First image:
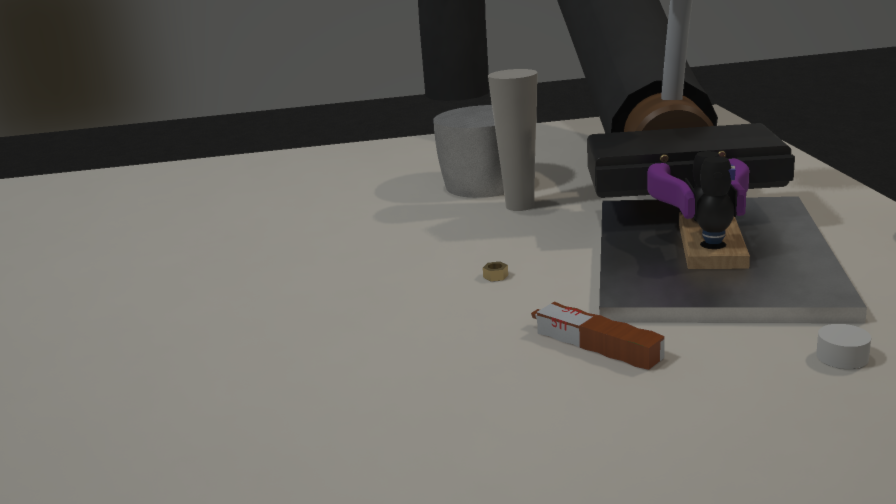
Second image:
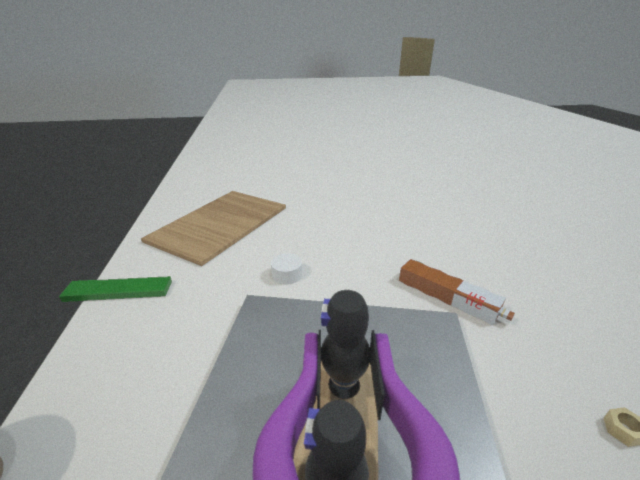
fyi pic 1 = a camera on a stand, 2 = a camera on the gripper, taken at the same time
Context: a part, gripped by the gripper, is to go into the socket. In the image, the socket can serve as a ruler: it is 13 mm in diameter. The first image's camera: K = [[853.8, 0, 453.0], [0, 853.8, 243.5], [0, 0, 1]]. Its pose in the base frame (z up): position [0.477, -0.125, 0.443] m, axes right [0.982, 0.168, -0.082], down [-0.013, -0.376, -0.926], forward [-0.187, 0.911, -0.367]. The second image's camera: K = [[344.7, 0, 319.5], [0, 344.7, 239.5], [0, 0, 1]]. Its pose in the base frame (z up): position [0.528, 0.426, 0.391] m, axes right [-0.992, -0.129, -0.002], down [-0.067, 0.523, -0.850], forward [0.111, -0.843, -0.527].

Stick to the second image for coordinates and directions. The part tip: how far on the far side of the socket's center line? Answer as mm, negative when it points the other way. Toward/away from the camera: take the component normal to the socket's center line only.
0.4

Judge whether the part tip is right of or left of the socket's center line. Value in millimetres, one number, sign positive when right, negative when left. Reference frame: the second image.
0.0

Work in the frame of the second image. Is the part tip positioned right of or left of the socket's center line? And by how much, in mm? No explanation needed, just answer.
0.0 mm

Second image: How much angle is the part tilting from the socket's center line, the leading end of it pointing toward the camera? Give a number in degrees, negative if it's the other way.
-1

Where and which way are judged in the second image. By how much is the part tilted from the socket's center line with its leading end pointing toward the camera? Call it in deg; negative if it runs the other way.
-1

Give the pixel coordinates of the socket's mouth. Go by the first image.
(713, 244)

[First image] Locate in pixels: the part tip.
(713, 241)

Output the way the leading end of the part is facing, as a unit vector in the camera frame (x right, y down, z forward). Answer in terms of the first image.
[0.07, 0.93, 0.35]

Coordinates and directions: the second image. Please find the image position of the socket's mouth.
(344, 384)

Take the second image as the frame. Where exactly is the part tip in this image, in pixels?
(344, 380)

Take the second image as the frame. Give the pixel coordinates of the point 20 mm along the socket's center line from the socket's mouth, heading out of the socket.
(345, 353)

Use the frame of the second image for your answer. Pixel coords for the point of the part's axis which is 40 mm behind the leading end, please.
(347, 314)

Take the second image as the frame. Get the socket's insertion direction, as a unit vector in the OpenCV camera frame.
[0.00, 0.85, 0.53]

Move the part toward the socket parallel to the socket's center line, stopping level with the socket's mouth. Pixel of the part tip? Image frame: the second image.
(344, 383)

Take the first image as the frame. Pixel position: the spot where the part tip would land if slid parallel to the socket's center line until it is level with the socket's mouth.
(713, 244)
